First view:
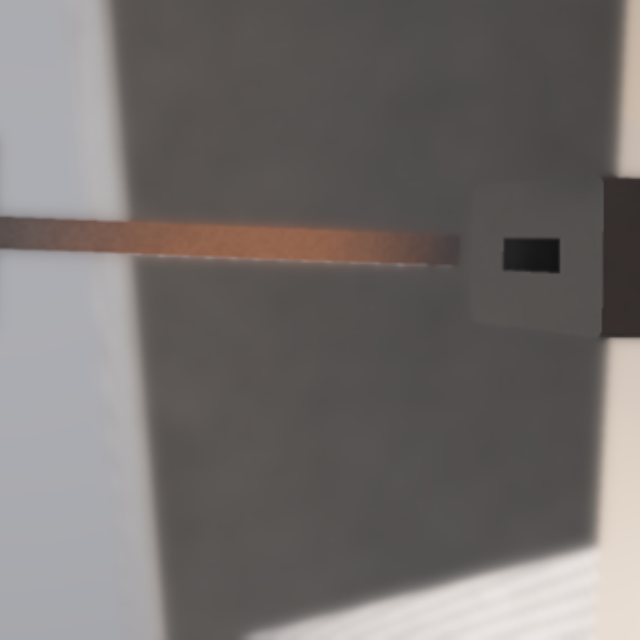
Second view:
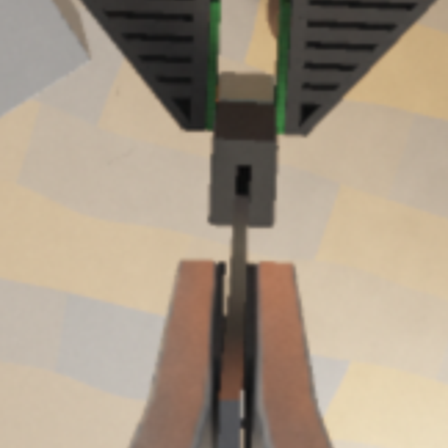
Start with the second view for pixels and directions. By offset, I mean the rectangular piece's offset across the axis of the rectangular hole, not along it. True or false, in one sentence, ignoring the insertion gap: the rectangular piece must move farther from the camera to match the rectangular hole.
False, it must not move farther from the camera.
